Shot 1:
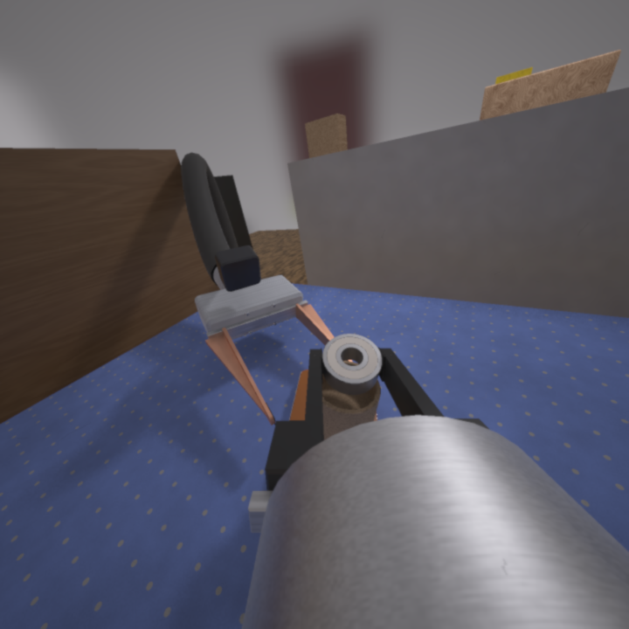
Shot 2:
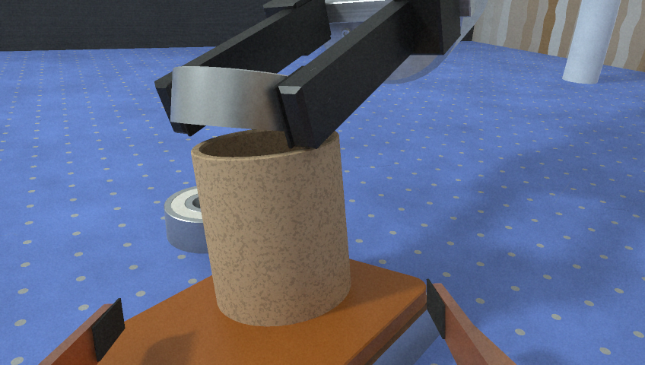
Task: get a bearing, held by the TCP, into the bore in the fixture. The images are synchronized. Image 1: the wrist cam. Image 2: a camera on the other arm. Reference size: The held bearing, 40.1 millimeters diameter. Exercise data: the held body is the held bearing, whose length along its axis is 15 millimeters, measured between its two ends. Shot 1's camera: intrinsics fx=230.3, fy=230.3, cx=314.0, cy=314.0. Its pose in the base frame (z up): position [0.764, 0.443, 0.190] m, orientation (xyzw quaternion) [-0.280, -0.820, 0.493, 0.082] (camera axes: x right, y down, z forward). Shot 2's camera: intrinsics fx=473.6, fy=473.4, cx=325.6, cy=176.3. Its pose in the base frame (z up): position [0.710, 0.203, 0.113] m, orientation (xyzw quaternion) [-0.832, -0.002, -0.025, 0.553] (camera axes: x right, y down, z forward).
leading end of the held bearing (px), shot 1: (350, 368)
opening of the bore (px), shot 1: (346, 383)
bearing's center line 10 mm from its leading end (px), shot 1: (351, 360)
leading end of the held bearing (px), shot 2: (238, 126)
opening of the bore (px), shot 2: (265, 140)
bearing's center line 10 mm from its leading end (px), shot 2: (240, 93)
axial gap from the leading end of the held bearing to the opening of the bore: 6.1 mm
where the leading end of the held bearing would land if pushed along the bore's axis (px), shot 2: (241, 146)
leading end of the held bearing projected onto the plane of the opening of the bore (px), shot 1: (349, 374)
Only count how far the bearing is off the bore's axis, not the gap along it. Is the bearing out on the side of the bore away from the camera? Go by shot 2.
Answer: No
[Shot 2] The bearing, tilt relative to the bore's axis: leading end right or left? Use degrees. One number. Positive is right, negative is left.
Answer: -11
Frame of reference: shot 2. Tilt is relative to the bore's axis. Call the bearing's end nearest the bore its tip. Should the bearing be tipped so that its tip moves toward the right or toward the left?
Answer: Its tip should move toward the right.
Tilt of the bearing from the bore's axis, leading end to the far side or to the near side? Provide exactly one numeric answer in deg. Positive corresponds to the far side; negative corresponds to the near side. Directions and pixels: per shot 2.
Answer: -8
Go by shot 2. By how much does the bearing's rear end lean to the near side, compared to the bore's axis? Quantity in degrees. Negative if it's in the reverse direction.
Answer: -8
